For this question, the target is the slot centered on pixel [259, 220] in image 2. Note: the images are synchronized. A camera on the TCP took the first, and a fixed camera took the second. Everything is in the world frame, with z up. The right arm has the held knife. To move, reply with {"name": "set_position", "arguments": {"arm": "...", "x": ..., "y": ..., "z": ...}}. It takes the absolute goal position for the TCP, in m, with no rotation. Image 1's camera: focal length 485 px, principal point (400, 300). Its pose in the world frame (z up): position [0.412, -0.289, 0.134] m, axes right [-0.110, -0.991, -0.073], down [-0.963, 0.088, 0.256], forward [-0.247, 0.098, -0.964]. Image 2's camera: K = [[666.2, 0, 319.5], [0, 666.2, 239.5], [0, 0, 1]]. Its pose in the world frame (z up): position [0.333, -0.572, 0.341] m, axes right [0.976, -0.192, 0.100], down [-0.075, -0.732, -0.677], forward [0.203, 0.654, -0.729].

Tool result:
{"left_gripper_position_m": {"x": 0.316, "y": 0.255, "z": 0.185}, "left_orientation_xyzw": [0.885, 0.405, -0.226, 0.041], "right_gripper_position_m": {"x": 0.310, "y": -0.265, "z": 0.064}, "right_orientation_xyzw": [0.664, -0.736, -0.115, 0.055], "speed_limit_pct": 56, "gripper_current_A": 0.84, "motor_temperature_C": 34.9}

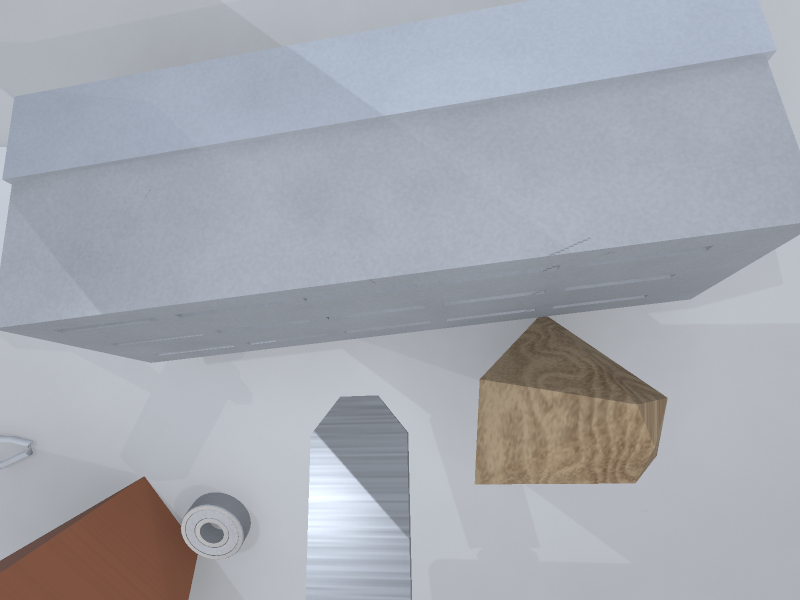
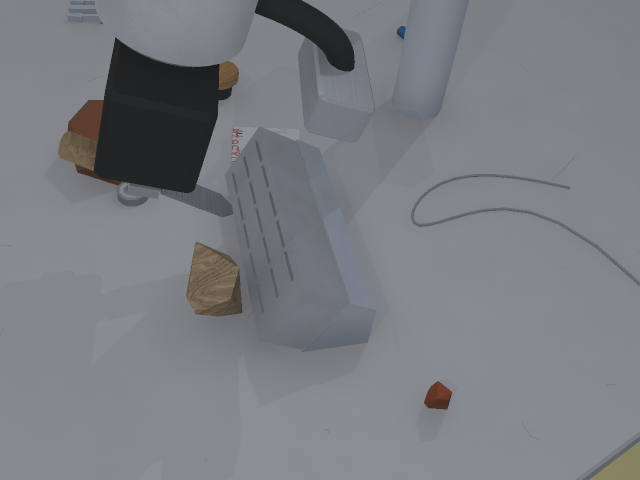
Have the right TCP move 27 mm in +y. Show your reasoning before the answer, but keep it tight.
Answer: Now at {"x": 0.310, "y": -0.265, "z": 0.064}
Move by {"x": 0.000, "y": 0.027, "z": 0.000}
x: 0.310 + 0.000 = 0.310
y: -0.265 + 0.027 = -0.238
z: 0.064 + 0.000 = 0.064
=> {"name": "set_position", "arguments": {"arm": "right", "x": 0.310, "y": -0.238, "z": 0.064}}
